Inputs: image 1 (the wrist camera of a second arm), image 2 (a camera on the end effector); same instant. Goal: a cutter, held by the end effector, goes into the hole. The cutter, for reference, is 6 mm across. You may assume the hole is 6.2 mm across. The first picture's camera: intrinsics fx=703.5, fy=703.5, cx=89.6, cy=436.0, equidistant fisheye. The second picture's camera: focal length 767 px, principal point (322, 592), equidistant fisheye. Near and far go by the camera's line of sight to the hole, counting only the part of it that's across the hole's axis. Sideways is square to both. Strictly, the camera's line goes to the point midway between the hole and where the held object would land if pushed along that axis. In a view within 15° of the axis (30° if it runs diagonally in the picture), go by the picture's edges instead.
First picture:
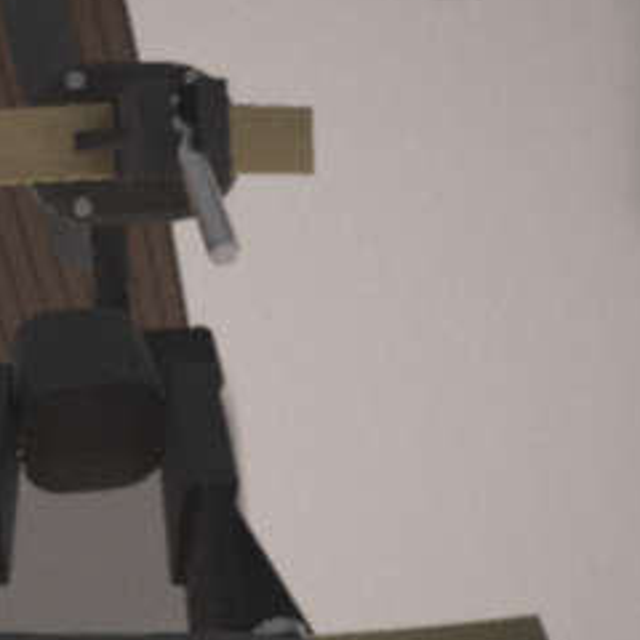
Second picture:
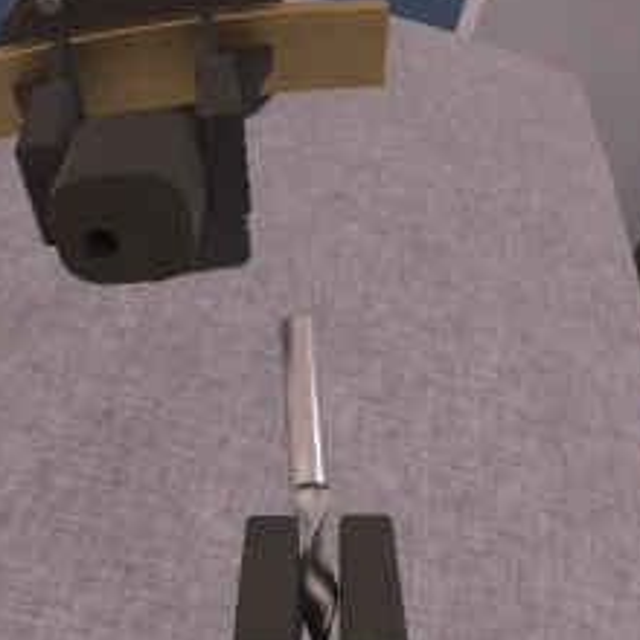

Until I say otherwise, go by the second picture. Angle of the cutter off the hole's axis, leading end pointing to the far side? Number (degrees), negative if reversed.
-10
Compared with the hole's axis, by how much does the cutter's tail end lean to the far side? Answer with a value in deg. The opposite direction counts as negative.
10
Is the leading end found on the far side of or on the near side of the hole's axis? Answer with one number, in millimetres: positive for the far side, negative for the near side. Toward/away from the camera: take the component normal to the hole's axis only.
7.4
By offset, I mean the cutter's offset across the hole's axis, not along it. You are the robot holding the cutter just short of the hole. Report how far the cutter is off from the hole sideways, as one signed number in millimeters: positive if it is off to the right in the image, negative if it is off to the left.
+33.1 mm
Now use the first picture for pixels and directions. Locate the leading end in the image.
(225, 254)
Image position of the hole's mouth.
(54, 354)
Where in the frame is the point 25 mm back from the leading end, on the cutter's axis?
(197, 177)
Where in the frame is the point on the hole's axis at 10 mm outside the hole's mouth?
(48, 323)
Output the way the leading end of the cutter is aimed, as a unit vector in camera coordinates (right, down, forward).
[0.08, 0.80, -0.59]
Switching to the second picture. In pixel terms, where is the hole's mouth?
(99, 244)
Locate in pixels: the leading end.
(297, 322)
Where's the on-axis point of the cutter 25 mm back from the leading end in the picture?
(307, 460)
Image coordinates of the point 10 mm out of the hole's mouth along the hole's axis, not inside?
(87, 285)
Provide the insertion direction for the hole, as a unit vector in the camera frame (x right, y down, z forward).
[-0.01, -0.90, 0.43]
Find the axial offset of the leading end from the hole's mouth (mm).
5.3
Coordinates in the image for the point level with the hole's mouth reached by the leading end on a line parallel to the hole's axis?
(297, 301)
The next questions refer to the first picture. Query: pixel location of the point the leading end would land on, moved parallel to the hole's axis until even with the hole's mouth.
(235, 269)
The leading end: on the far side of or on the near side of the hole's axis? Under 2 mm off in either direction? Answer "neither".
near side
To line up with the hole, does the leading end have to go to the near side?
no
